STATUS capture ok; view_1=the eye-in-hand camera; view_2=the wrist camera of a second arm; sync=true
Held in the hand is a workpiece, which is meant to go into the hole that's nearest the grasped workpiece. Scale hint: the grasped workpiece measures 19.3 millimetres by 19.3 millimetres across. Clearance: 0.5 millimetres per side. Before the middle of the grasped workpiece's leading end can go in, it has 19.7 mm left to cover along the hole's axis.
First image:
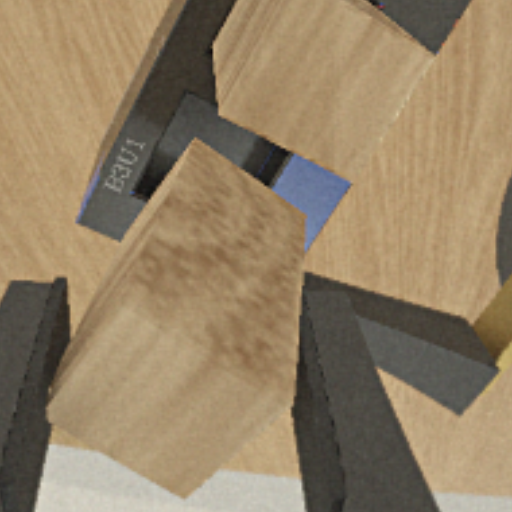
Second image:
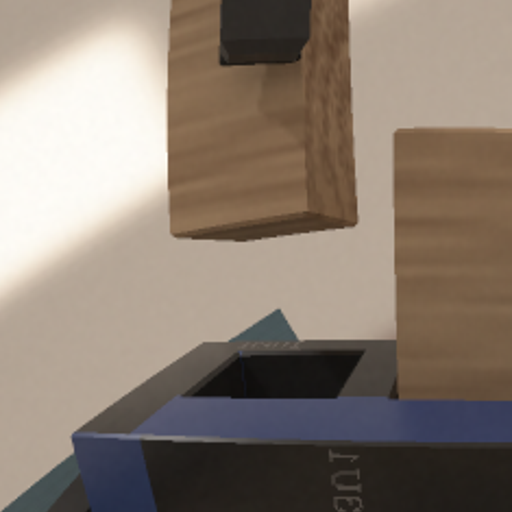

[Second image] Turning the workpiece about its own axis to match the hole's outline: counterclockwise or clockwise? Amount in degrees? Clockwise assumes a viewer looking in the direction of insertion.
Counterclockwise, 6.4°

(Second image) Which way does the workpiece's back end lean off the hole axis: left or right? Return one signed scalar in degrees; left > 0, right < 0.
0.9

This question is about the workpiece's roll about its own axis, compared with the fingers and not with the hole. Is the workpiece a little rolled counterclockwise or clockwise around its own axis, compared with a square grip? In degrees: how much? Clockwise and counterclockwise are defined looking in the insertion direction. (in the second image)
Clockwise, 31.1°

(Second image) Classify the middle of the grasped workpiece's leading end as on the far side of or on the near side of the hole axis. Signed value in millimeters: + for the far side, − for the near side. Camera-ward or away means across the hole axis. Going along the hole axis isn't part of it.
0.4

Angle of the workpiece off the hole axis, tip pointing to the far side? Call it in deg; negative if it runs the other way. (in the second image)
-9.3

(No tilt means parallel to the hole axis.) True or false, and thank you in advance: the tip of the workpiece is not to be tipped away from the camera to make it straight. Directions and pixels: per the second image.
False
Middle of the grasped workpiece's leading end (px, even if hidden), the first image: (214, 222)
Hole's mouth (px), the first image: (213, 169)
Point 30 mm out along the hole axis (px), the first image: (218, 259)
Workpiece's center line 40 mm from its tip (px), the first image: (158, 405)
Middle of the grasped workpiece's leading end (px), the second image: (269, 231)
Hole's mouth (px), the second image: (279, 371)
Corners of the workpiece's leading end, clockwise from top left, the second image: (176, 238), (305, 216), (353, 227), (243, 241)
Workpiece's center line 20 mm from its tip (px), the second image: (264, 91)
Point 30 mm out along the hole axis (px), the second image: (266, 155)
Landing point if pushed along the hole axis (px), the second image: (280, 370)
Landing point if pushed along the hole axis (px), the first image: (211, 169)

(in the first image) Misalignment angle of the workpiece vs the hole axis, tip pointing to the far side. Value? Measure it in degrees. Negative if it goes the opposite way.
0.9

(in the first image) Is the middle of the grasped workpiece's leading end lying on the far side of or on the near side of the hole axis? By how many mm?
Near side, 0.2 mm

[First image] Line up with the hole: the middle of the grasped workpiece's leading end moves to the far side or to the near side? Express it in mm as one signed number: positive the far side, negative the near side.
0.2
